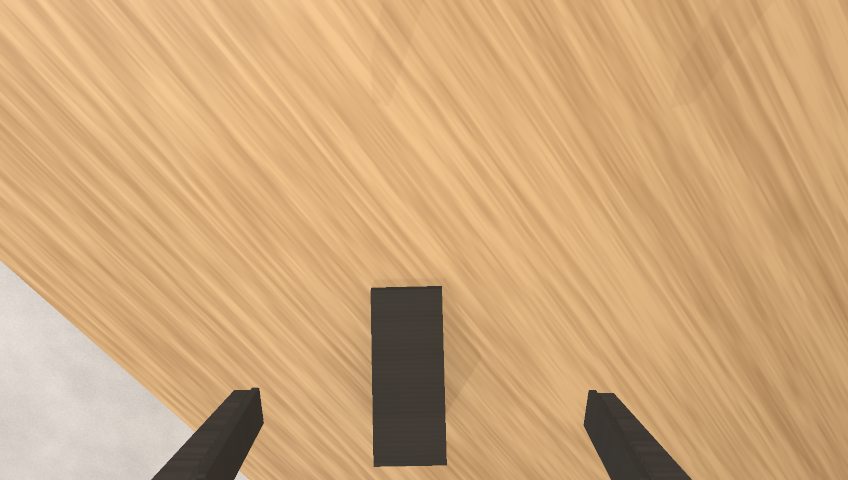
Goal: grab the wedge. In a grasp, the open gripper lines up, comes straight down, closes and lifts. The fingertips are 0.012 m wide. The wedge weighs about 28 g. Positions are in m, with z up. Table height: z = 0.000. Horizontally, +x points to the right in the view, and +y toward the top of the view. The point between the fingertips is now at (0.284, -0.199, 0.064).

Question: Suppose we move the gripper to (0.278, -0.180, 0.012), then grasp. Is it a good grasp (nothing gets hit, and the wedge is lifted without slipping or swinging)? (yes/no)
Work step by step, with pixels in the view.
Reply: Open fingertips: (291, 275) and (525, 277)
Their height above the table: 0.012 m
Way in: clear.
Between the pads: nothing. They close 0.028 m to the side of it.
Answer: no

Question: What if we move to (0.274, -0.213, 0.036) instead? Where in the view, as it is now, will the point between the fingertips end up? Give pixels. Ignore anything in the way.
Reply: (395, 386)

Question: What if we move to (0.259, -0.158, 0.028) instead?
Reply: (348, 232)

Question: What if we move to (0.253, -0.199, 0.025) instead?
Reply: (341, 334)

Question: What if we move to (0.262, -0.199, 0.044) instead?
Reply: (357, 364)

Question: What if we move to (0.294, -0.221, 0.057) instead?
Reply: (454, 449)

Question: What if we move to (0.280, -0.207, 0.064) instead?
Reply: (409, 430)
